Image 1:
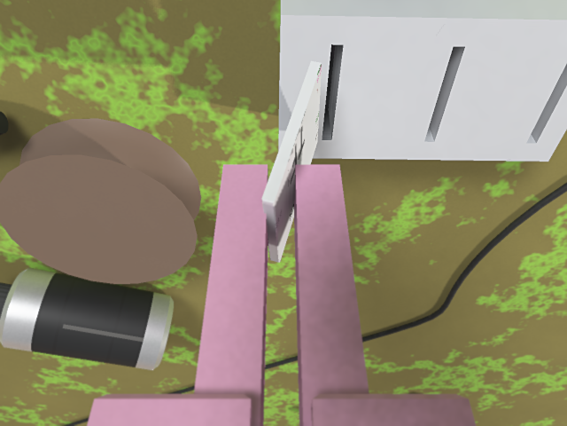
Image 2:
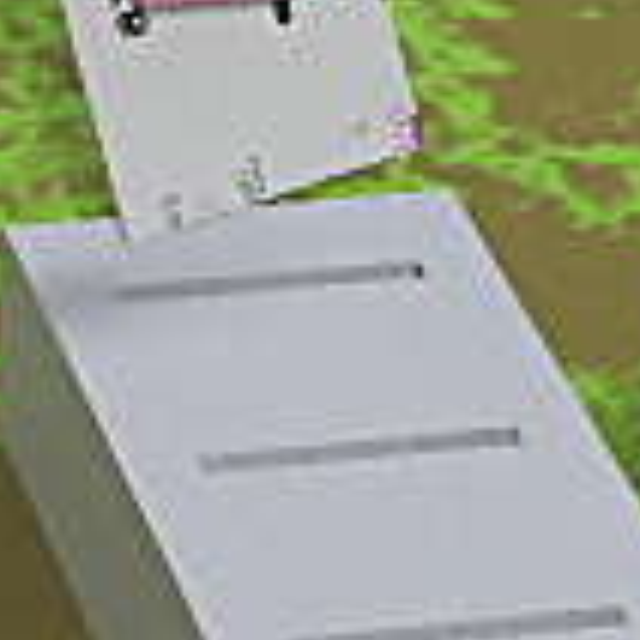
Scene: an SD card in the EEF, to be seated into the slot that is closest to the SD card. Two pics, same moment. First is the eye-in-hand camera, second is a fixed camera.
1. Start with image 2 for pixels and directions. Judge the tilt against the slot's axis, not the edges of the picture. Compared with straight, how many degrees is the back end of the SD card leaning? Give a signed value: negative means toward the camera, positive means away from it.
+11.4°
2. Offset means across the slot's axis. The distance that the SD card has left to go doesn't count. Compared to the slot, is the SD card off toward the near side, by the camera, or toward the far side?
Toward the far side, 4 mm.
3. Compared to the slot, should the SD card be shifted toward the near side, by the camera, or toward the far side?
Toward the near side, 4 mm.
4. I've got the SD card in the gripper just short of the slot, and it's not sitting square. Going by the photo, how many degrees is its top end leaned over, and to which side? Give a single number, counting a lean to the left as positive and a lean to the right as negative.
18.3°
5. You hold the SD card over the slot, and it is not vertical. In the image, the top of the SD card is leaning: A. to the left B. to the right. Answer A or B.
A
